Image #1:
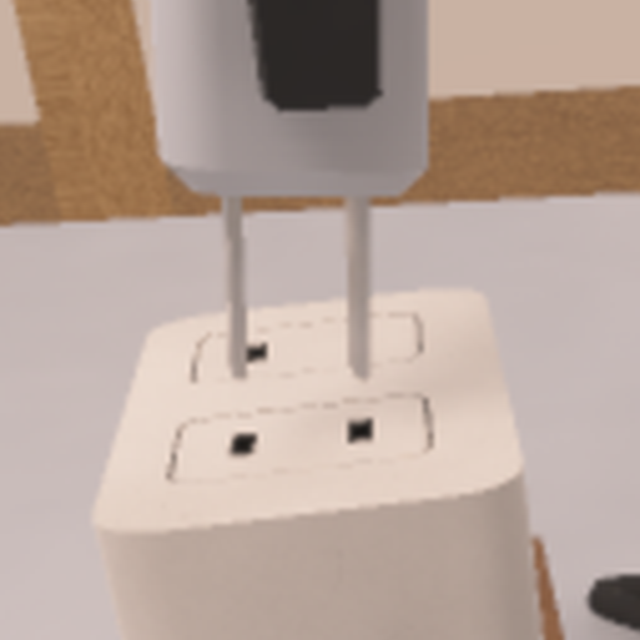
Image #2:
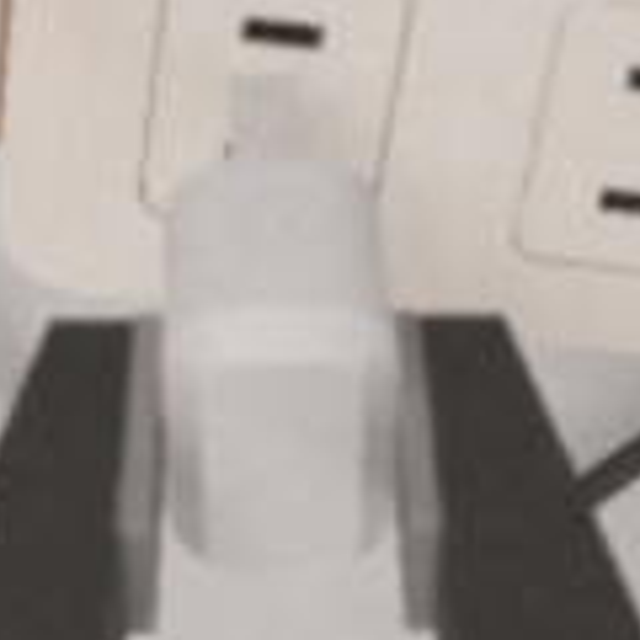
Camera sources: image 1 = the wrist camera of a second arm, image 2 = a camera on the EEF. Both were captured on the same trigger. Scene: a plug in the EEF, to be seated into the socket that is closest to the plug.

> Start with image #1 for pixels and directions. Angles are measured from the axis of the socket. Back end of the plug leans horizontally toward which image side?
Right
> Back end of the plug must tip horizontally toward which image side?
Left
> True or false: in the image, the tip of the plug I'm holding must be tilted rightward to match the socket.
True
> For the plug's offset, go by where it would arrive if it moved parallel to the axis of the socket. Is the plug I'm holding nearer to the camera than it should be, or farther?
It's nearer than it should be.
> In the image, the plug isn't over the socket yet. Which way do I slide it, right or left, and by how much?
Left, 0.8 mm
